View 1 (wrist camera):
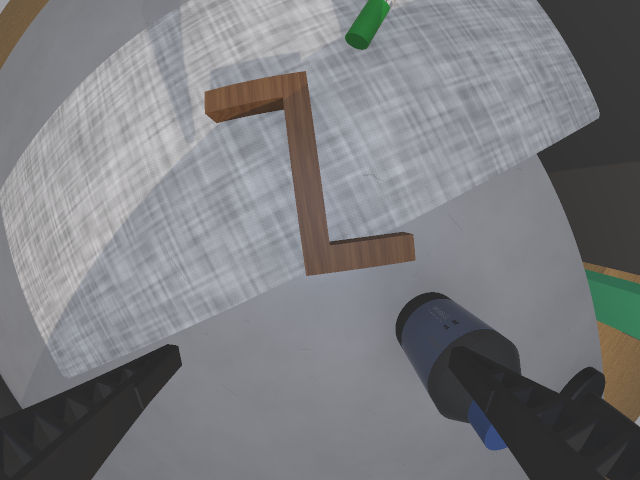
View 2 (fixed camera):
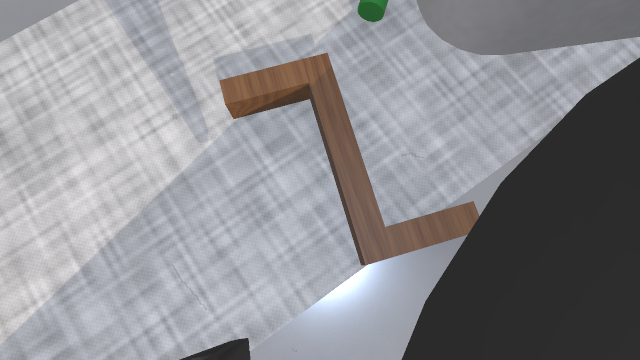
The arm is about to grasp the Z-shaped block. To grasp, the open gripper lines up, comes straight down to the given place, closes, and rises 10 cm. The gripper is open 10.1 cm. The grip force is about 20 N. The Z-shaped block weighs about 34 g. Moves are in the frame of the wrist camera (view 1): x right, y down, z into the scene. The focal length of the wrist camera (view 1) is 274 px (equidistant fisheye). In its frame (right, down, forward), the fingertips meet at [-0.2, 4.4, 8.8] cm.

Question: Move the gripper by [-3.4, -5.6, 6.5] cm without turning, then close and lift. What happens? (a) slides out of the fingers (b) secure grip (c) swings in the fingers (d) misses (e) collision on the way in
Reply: b
